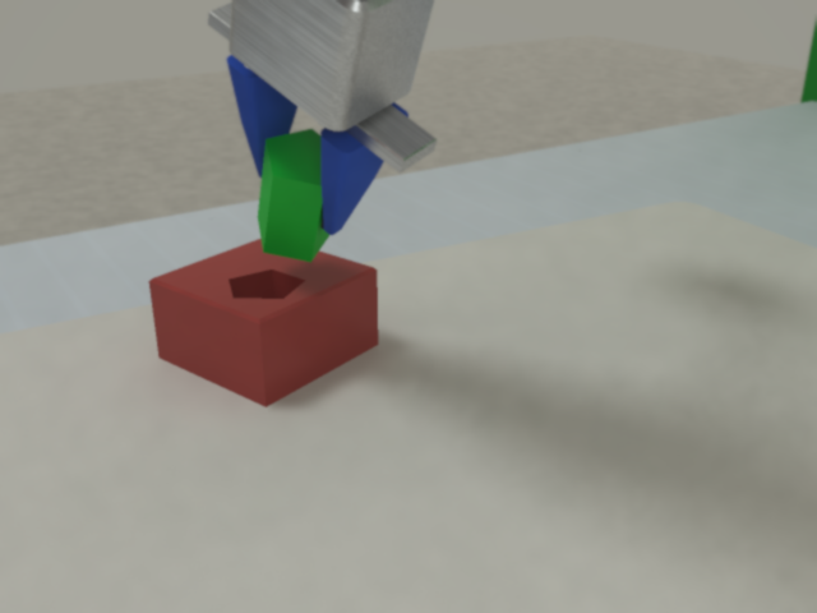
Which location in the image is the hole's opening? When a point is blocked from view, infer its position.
[264, 284]
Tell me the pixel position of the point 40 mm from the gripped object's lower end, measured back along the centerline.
[304, 160]
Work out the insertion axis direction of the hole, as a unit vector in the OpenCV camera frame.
[0.00, 0.91, 0.42]
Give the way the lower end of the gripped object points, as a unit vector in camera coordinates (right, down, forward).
[-0.21, 0.60, 0.77]
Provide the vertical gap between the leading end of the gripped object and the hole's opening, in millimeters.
17.1 mm
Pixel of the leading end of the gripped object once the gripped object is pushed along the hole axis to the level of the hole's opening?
[295, 273]
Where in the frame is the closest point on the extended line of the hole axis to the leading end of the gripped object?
[261, 243]
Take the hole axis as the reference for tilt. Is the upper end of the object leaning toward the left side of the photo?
No
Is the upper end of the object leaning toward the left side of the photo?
No
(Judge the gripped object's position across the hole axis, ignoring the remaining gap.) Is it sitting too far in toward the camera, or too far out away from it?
Too far out away from it
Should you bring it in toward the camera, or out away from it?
In toward the camera
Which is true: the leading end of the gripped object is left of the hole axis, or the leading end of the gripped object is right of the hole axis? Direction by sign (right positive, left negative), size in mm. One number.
12.3
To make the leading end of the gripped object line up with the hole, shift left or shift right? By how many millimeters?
Left, 12.3 mm
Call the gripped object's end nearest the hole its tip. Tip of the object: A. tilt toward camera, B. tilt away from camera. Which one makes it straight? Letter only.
A
